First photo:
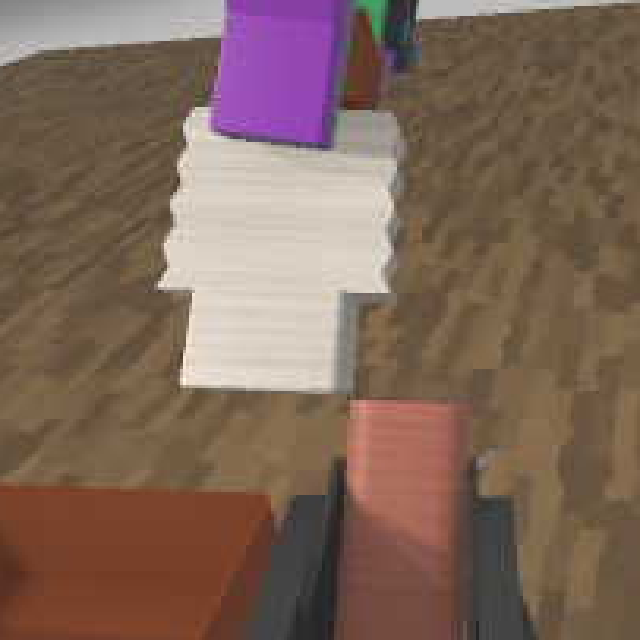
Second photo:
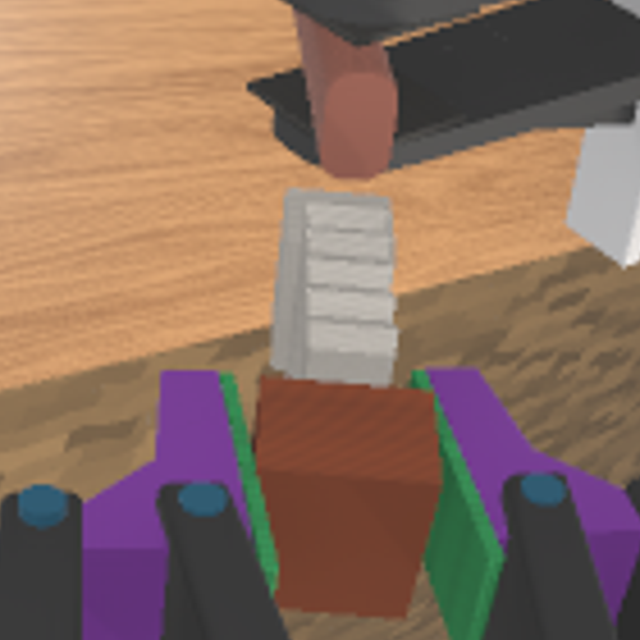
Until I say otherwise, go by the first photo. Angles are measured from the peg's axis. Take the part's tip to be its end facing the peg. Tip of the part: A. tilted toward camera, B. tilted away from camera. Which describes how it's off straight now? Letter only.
A
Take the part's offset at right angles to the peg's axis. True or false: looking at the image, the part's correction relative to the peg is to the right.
True
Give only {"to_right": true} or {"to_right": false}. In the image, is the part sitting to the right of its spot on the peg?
{"to_right": false}
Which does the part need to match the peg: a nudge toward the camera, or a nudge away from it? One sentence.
It needs a nudge toward the camera.
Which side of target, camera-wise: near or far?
Far.
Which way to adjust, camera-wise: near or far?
Near.
